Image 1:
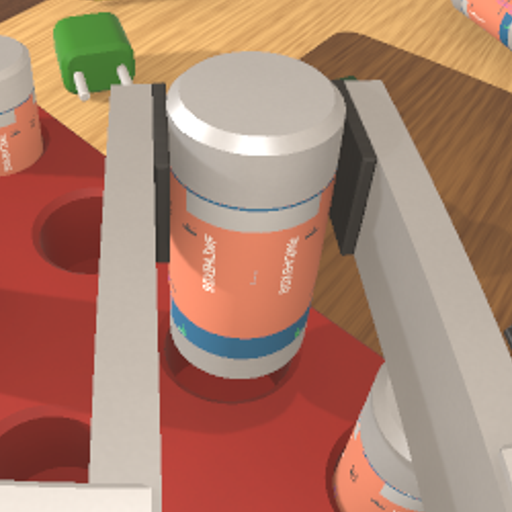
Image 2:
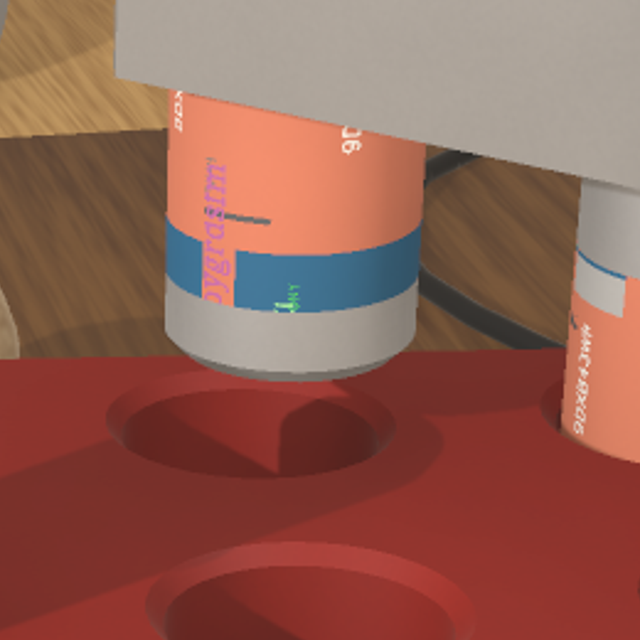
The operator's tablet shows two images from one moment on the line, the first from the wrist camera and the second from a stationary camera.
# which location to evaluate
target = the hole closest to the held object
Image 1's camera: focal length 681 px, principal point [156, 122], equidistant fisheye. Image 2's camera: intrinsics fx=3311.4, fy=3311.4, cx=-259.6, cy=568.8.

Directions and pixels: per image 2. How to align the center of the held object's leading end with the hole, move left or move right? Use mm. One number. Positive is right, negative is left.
-4
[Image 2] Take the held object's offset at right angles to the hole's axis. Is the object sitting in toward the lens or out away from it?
in
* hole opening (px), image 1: [229, 341]
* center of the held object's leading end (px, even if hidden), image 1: [237, 328]
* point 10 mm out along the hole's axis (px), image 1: [232, 316]
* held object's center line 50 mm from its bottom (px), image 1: [253, 149]
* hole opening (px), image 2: [249, 421]
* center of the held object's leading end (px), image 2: [288, 342]
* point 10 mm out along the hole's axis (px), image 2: [253, 344]
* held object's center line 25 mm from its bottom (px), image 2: [296, 140]
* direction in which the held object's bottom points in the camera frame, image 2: [0.04, 0.91, 0.42]
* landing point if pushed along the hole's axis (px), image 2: [284, 428]
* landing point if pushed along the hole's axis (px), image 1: [234, 357]
